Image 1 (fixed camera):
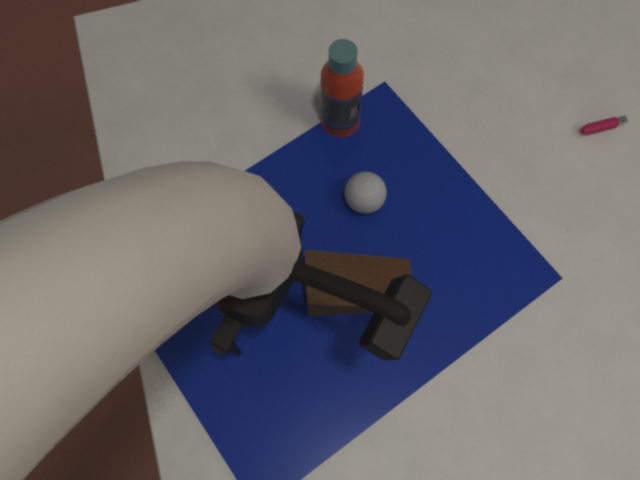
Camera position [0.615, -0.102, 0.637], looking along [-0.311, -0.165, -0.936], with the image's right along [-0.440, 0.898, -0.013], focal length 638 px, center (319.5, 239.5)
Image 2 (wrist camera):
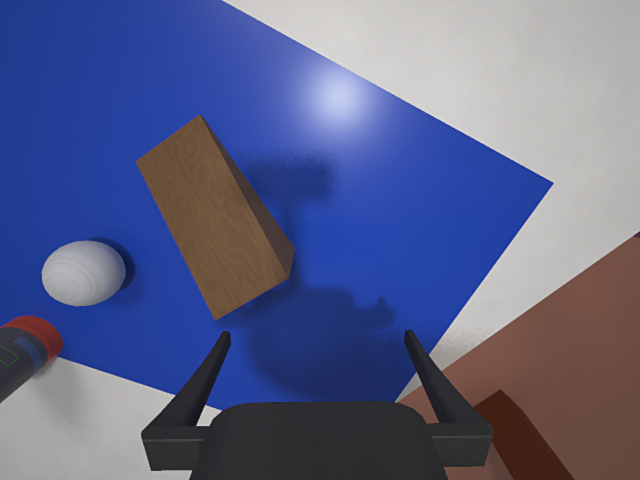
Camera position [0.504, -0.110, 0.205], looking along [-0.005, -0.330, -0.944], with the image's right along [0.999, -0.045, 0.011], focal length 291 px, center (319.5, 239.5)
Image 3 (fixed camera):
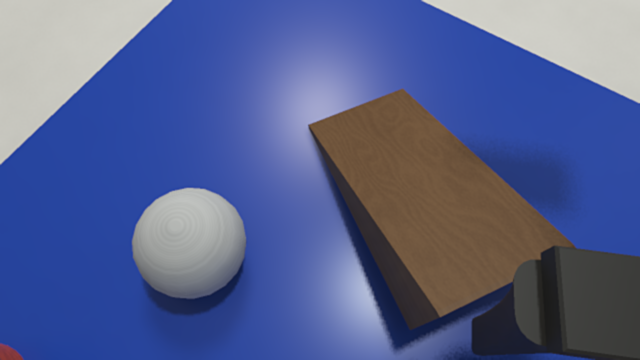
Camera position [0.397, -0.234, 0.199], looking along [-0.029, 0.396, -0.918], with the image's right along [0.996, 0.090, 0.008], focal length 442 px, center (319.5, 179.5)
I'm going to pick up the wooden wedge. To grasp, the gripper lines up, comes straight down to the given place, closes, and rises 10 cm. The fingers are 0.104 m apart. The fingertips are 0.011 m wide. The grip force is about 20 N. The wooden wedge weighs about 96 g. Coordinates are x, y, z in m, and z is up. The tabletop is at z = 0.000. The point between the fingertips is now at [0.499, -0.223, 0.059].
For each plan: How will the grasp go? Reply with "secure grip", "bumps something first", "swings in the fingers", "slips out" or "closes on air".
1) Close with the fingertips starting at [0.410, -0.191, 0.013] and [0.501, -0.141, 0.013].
secure grip
